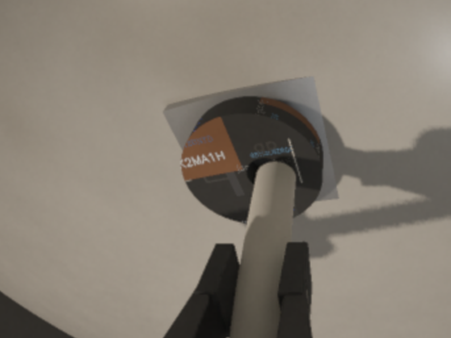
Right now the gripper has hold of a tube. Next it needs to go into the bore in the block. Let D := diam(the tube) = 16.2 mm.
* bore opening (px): (266, 174)
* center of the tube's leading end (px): (276, 177)
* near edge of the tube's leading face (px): (279, 162)
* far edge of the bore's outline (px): (263, 188)
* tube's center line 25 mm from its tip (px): (270, 222)
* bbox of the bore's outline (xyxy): [246, 158, 286, 188]
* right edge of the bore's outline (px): (286, 177)
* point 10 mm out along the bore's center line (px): (262, 189)
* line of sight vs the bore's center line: 41°
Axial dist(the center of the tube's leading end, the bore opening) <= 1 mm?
no
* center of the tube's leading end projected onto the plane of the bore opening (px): (277, 169)
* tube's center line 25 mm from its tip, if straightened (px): (268, 223)
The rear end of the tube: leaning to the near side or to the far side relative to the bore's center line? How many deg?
1° to the near side
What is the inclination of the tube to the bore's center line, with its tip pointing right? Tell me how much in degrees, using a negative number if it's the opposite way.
-1
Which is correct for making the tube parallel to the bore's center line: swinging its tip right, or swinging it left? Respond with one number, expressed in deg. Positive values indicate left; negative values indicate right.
-1
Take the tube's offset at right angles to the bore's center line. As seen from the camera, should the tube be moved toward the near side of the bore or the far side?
far
